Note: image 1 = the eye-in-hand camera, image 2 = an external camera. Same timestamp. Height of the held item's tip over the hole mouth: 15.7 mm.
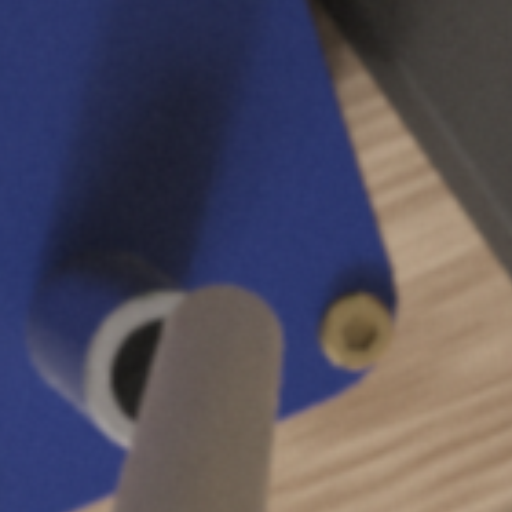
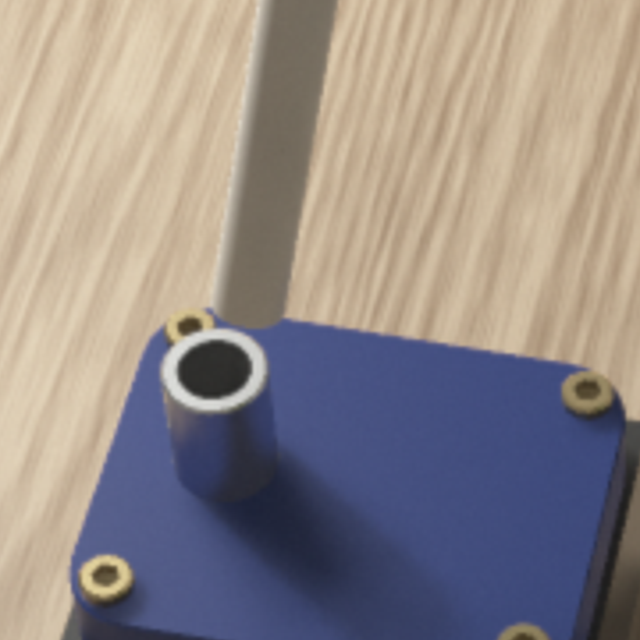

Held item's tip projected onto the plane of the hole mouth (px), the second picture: (257, 386)
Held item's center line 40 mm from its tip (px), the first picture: (193, 495)
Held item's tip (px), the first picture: (222, 344)
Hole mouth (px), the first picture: (165, 373)
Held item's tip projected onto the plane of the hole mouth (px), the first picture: (159, 301)
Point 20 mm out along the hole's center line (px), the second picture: (201, 267)
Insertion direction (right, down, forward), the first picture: [-0.36, -0.20, 0.91]
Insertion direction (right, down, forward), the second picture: [-0.02, 0.63, 0.78]
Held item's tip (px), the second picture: (247, 306)
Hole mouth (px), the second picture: (214, 369)
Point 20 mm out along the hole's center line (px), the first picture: (247, 435)
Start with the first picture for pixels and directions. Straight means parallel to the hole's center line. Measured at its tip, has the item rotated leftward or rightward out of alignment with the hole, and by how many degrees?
Rightward, 20.7°
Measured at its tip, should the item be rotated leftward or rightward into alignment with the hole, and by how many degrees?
Leftward, 20.7°
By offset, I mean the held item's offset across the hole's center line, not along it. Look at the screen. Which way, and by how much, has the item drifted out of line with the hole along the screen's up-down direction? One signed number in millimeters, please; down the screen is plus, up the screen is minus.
-6 mm
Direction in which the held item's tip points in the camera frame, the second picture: [-0.19, 0.83, 0.53]
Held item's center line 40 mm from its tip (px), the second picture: (295, 17)
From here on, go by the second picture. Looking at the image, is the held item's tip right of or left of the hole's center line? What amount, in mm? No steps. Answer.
Right, 5 mm
